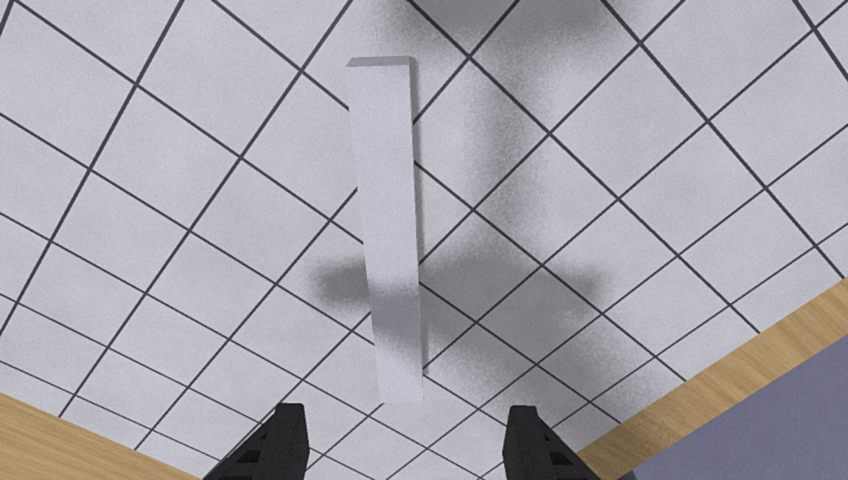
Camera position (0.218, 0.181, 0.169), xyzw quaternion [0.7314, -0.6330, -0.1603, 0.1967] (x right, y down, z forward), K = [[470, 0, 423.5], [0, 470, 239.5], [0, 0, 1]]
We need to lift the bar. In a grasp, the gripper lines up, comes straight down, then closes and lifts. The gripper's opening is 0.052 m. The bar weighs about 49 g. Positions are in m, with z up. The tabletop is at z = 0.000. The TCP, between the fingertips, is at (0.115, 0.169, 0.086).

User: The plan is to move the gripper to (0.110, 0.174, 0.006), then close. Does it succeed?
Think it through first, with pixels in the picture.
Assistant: Open fingertips: (332, 271) and (457, 274)
Their height above the table: 0.006 m
Way in: clear.
The fingers overlap it by 0.014 m from their tips.
Width at the pads: 0.020 m
Once gripped, the pads press on it head-on.
Weight: about 49 g
Center of mass: (392, 254), 0.011 m horizontally from the middle of where it's gripped
The pads can hold that.
Answer: Yes
